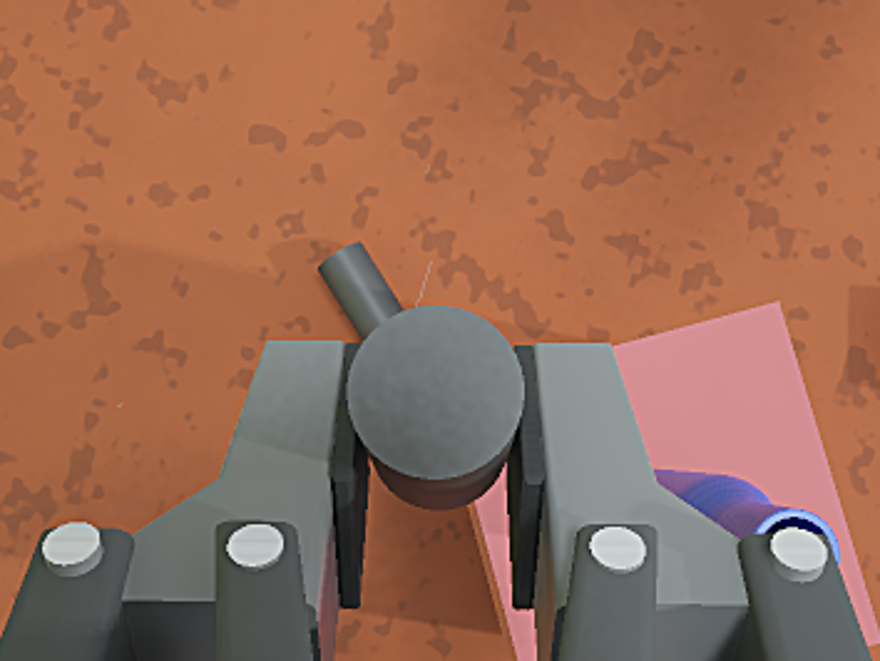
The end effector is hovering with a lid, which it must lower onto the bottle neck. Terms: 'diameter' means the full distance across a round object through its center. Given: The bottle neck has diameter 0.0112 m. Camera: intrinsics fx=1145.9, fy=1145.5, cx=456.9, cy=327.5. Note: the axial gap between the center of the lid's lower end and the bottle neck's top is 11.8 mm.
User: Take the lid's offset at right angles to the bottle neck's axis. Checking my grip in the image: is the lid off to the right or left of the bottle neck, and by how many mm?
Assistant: Left, 43.4 mm
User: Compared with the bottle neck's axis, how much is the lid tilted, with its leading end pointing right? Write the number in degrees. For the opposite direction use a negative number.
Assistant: +1
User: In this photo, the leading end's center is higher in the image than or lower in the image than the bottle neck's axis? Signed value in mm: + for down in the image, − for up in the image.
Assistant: -13.8
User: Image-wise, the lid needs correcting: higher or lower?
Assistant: Lower
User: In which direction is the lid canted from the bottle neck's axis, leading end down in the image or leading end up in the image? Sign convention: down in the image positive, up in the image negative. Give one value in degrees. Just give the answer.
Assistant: +8
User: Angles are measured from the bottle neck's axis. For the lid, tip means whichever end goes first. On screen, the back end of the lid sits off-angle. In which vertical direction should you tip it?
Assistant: Down
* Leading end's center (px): [439, 440]
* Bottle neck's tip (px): [795, 555]
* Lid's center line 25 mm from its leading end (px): [436, 397]
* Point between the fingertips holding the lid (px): [438, 409]
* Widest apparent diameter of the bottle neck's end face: 94 px
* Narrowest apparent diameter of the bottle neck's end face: 90 px
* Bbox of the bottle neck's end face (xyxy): [749, 509, 840, 601]
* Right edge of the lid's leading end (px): [508, 440]
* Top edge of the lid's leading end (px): [439, 372]
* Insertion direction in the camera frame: [-0.02, 0.11, 0.99]
